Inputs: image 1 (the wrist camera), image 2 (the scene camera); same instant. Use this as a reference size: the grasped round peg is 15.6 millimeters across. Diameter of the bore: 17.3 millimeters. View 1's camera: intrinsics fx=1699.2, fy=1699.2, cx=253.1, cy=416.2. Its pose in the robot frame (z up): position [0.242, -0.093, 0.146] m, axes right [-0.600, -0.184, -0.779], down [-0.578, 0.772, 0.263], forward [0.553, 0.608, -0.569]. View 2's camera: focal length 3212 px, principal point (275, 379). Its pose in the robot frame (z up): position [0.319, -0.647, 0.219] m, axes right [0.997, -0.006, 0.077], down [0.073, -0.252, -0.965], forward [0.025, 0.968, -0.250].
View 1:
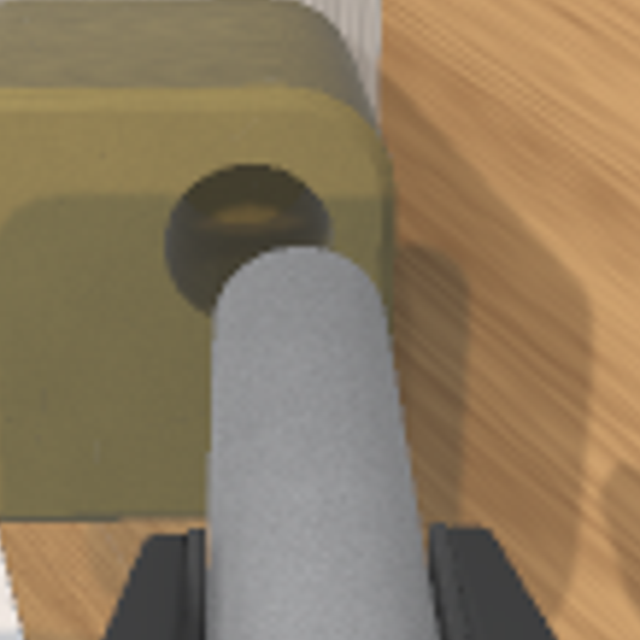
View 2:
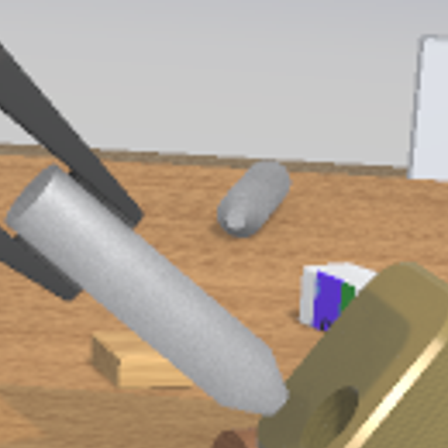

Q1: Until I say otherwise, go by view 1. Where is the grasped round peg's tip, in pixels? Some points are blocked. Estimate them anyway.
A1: (296, 280)

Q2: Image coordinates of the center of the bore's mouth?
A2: (249, 246)

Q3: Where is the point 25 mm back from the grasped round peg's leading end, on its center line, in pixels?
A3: (305, 413)

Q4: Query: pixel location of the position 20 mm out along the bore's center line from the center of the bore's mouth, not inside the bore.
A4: (255, 318)

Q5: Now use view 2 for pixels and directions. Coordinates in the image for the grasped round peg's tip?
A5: (278, 404)

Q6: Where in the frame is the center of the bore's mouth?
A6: (329, 420)

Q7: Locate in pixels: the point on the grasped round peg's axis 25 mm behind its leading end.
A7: (189, 328)

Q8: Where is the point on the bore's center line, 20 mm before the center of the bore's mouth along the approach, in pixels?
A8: (261, 364)

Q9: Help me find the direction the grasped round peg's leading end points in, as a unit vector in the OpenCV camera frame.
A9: [0.73, 0.62, 0.30]

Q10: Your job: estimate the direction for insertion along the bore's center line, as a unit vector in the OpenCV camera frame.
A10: [0.71, 0.58, 0.40]

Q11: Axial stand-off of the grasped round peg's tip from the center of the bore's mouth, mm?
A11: 12 mm

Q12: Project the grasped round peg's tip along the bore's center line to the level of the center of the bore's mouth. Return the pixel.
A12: (317, 436)

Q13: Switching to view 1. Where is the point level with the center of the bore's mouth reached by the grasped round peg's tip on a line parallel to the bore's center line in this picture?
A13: (290, 240)

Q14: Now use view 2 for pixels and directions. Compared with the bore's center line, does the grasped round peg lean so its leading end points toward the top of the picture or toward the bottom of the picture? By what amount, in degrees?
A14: 1 degree down

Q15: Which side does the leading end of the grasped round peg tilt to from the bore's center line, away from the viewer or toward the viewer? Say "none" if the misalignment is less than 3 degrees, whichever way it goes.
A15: toward
